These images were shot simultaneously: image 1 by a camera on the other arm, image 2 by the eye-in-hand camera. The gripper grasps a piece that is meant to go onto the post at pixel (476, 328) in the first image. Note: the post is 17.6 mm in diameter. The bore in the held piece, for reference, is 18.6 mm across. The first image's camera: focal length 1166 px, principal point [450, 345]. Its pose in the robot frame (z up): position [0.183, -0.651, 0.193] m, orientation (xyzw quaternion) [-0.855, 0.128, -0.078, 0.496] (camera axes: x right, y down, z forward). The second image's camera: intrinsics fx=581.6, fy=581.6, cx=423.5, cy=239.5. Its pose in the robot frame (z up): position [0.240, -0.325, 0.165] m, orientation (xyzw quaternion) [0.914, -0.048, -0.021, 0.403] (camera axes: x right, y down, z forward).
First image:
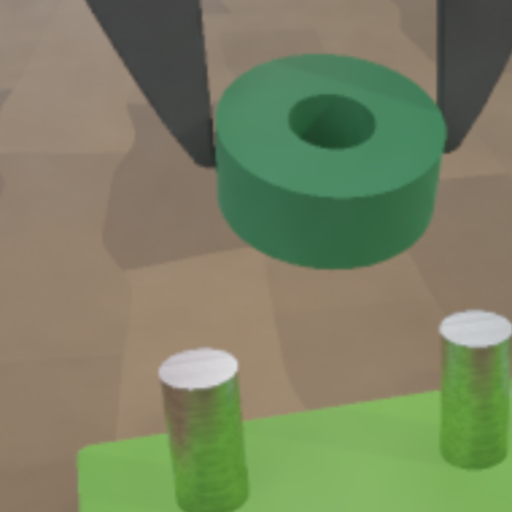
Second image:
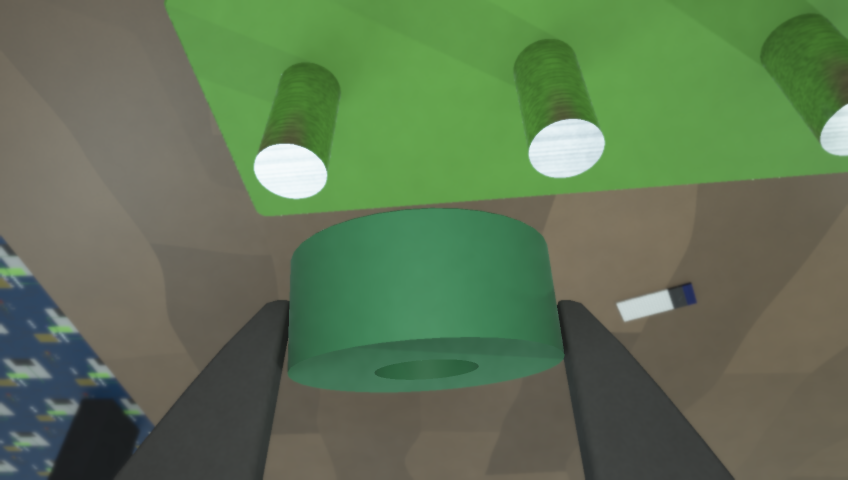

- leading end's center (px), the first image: [326, 194]
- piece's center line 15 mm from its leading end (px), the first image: [330, 141]
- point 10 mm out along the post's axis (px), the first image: [477, 291]
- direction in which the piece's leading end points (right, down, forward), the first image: [-0.13, 0.66, 0.74]
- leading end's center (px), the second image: [419, 263]
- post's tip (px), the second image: [566, 149]
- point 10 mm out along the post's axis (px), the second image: [573, 177]
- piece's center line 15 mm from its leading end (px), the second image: [424, 340]
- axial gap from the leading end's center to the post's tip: 37 mm
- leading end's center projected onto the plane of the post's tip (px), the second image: [420, 143]
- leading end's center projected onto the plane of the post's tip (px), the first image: [333, 337]
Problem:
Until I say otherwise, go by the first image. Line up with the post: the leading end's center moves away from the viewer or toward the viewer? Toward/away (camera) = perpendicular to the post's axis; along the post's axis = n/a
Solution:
away
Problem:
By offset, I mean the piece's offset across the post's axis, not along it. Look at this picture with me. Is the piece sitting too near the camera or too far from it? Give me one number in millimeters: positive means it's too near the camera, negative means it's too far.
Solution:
+4 mm
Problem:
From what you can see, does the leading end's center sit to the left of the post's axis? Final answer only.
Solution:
yes
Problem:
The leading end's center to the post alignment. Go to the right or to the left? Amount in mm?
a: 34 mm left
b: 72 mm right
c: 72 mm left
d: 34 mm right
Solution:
d
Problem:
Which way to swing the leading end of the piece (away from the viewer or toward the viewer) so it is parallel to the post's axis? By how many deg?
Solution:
toward, 19 deg
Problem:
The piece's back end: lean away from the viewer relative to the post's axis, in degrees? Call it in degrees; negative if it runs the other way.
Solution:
-19
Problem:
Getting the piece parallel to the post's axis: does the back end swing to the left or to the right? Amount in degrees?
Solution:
left, 6 deg
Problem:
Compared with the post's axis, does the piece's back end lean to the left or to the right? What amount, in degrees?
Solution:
right, 6 deg
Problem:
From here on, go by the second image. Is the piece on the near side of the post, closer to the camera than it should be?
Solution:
Yes
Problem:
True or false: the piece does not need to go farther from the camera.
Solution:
False
